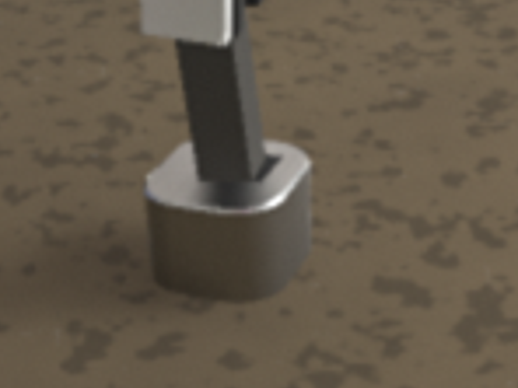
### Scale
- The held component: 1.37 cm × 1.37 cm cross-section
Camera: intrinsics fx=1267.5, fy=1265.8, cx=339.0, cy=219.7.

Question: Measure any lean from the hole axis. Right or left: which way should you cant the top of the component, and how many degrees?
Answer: Right, 5 degrees
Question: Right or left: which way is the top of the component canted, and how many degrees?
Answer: Left, 5 degrees
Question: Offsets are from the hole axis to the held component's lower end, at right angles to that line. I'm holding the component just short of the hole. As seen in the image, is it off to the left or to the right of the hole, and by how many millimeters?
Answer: To the left, 3.0 mm
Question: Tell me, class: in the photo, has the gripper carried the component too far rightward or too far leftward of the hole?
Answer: It has carried it too far leftward.
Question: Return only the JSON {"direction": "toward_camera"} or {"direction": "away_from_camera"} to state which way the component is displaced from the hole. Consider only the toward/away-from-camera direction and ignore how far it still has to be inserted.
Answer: {"direction": "toward_camera"}
